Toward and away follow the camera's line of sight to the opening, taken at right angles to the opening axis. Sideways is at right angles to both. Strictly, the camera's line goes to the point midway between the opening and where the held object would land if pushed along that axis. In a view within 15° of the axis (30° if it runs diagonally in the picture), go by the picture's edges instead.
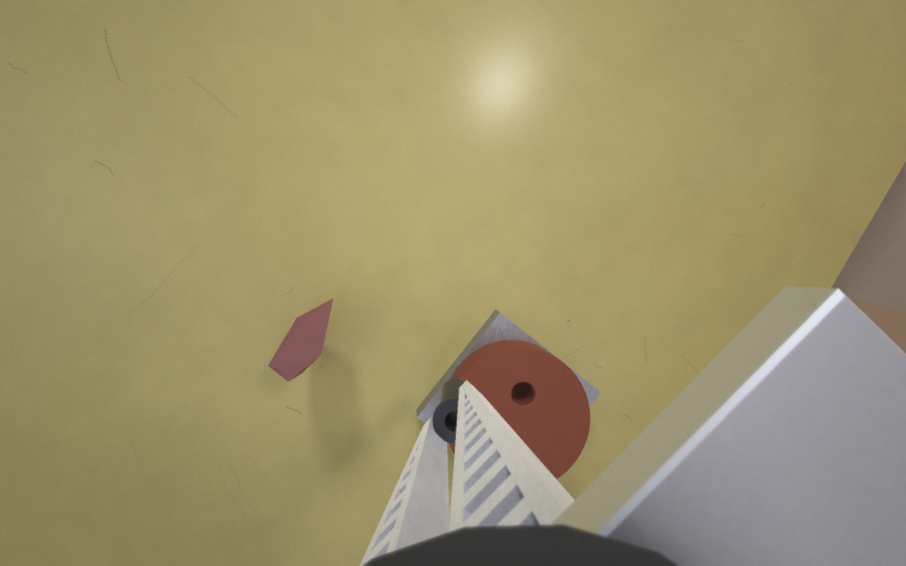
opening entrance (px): (523, 394)
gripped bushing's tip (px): (455, 391)
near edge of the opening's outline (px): (518, 383)
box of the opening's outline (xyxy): [511, 382, 535, 406]
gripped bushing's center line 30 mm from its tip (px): (455, 419)
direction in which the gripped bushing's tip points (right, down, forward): [0.00, -0.03, 1.00]
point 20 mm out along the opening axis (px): (533, 409)
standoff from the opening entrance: 24 mm
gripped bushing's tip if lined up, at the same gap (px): (535, 412)
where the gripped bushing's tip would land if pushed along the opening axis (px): (452, 376)
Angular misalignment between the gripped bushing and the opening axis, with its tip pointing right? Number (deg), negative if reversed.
3
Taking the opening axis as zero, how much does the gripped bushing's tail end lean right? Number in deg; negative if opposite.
-3
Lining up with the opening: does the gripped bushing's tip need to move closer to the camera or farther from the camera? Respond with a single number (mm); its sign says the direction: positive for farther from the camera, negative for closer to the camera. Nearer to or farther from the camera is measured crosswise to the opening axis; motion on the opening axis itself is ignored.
26
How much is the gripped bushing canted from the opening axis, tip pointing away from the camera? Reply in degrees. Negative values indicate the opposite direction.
1
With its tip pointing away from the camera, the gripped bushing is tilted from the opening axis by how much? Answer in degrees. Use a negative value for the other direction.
1
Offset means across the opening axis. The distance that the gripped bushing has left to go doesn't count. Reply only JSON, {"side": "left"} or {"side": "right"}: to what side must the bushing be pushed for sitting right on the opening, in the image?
{"side": "right"}
